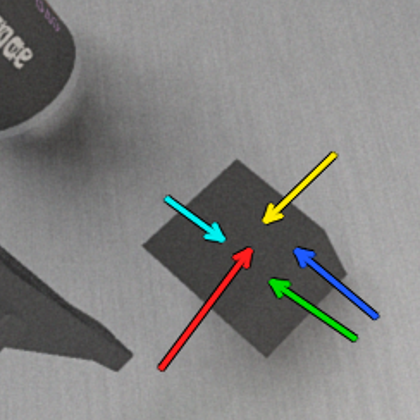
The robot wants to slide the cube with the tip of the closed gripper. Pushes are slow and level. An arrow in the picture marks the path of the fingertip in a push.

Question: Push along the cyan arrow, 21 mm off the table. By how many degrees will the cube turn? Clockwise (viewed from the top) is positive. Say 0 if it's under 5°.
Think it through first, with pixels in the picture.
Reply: The push goes from (167, 199) to (221, 238).
In the picture, it goes mostly right.
The center of mass is at (252, 261).
The push's line passes through the center of mass.
Pushing right, through the center of mass, slides it with almost no turn.
Answer: 0
